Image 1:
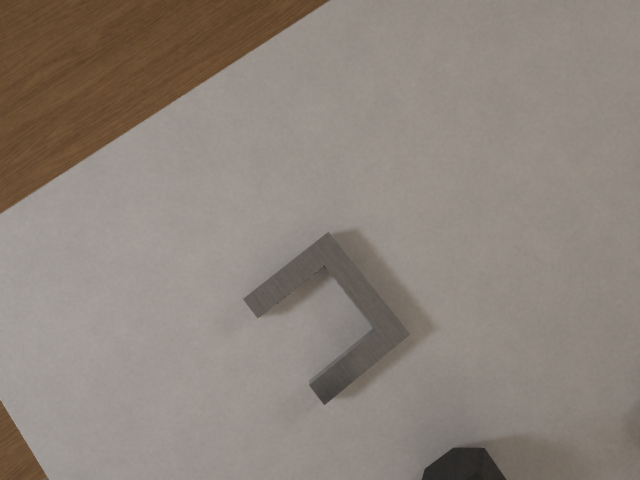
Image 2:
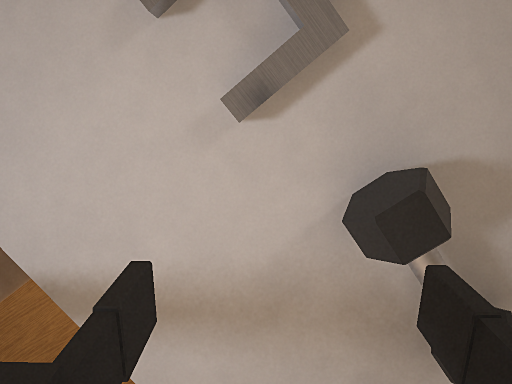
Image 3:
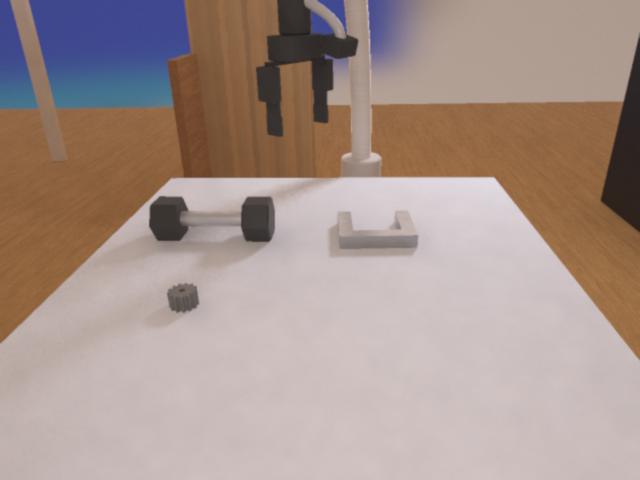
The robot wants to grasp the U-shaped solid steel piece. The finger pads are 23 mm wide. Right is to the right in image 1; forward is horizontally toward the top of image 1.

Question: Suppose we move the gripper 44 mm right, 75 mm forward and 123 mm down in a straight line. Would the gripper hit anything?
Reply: No
